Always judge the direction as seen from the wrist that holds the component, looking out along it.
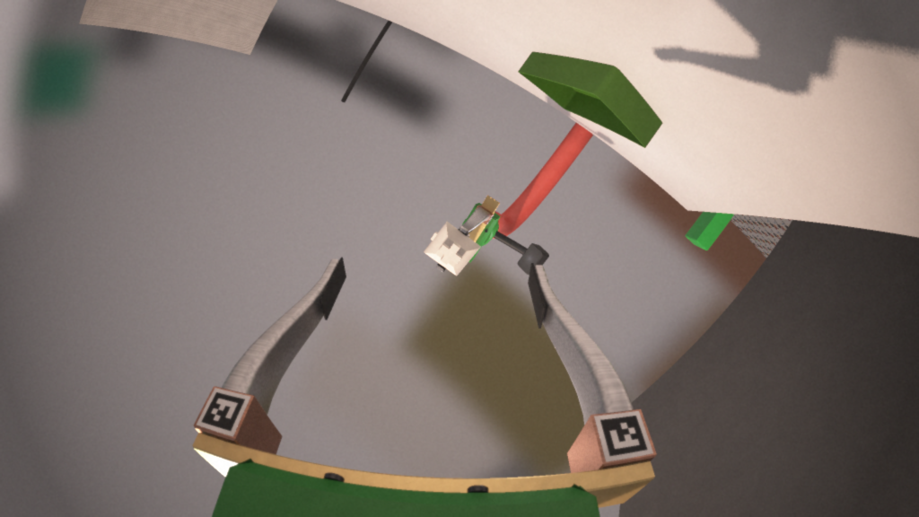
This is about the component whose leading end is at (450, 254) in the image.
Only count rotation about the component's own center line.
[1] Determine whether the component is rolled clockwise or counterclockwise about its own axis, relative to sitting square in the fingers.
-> counterclockwise
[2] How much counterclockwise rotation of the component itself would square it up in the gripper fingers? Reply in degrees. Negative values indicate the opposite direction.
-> -7
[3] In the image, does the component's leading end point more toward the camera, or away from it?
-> toward
